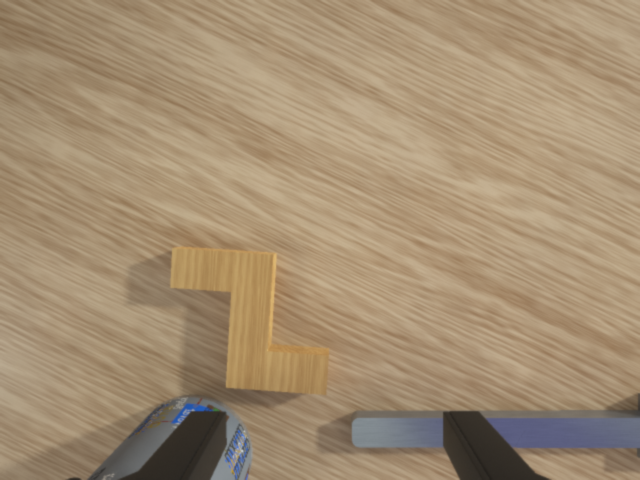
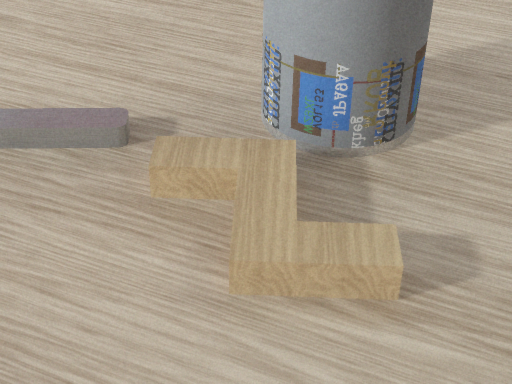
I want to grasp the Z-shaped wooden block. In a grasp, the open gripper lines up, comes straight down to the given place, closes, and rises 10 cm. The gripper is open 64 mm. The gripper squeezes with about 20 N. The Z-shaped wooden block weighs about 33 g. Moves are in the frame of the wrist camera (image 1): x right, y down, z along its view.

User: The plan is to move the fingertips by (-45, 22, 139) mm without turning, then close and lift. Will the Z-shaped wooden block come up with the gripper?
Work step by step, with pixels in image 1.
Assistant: Open fingertips: (201, 367) and (306, 367)
Their height above the table: 5 mm
Way in: a finger hits the Z-shaped wooden block at (307, 365).
Answer: No

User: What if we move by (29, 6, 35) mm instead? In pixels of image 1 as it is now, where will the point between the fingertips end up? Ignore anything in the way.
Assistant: (408, 405)

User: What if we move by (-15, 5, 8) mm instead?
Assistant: (286, 432)
